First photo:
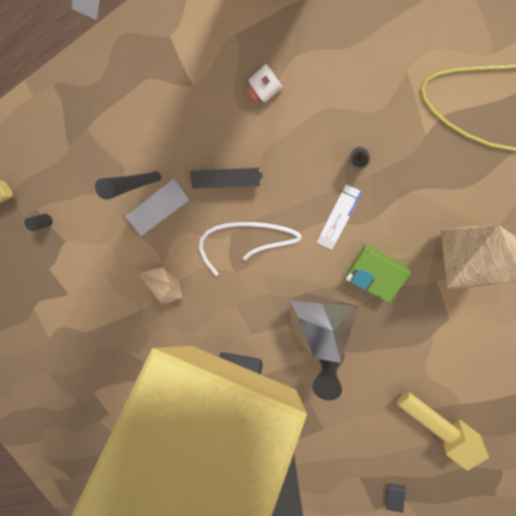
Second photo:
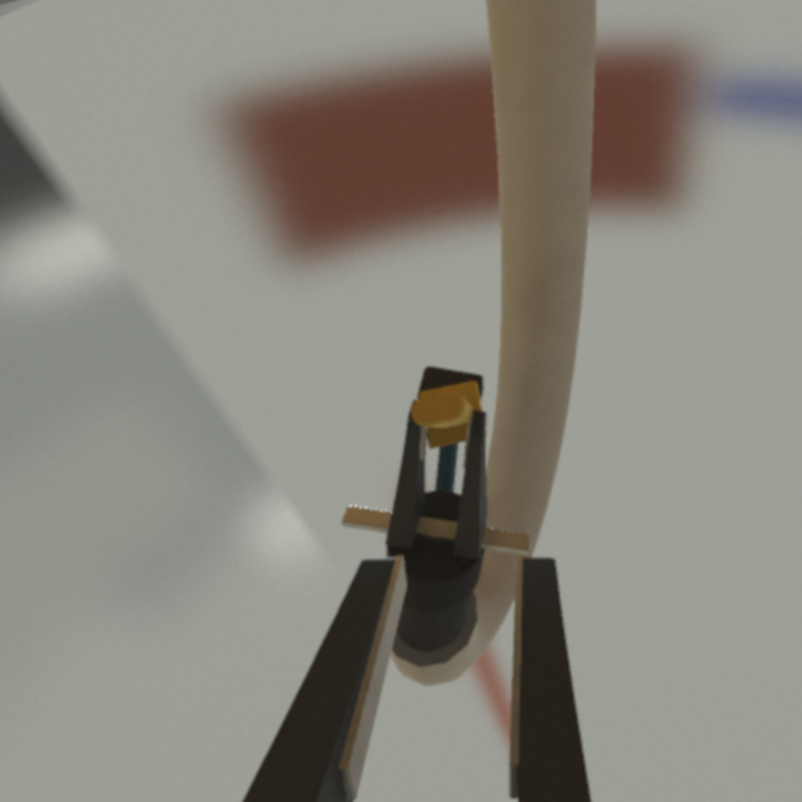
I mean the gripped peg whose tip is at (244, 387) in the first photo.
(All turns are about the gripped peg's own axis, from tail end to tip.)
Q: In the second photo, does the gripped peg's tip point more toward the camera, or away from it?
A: Toward

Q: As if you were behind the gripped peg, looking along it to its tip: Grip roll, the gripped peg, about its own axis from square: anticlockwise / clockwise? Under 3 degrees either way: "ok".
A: Clockwise

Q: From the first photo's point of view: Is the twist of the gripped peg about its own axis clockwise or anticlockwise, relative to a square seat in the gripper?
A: Clockwise
